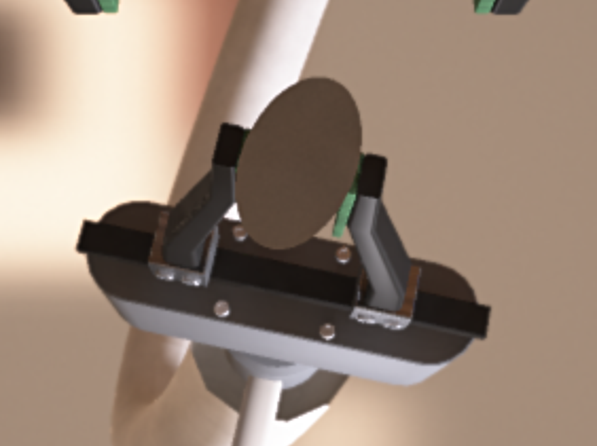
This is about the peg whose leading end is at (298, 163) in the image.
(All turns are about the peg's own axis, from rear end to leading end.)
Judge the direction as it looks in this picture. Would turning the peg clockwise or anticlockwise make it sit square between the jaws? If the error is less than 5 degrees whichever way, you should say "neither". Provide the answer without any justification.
anticlockwise
